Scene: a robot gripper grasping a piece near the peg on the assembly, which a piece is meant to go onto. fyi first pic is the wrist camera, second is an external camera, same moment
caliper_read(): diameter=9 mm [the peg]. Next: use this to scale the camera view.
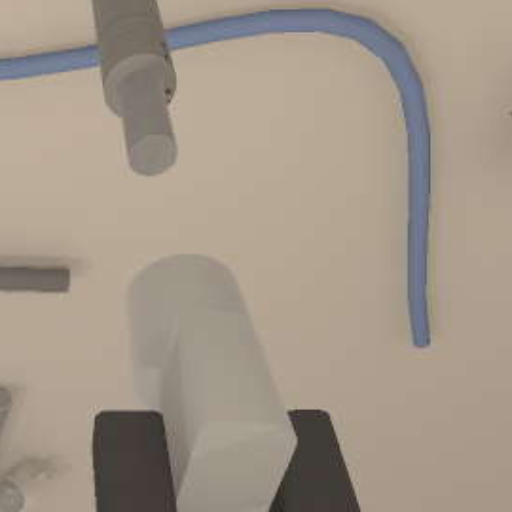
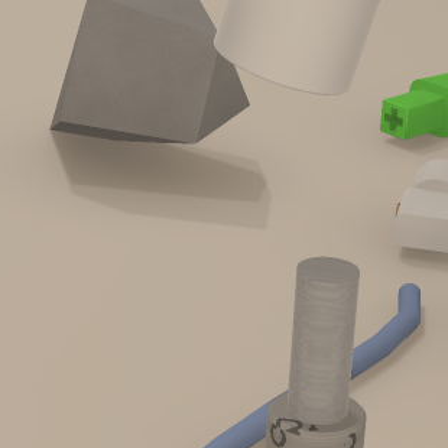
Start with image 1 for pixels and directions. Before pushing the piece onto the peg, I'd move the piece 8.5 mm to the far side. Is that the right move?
No. That move goes the wrong way. Tilt the piece's tail end 14° to the far side, pivoting on its leading end. Shift the piece 8.5 mm to the near side. Then push it straight on.
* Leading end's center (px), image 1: [181, 303]
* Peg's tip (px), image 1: [152, 155]
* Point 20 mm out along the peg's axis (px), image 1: [166, 226]
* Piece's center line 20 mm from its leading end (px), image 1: [199, 377]
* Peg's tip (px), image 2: [328, 269]
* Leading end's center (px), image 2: [282, 65]
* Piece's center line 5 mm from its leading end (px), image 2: [293, 30]
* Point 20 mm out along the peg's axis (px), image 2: [338, 135]
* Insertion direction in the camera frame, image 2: [-0.10, 0.88, 0.47]
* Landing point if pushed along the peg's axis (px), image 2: [269, 272]
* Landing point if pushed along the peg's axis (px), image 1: [159, 191]
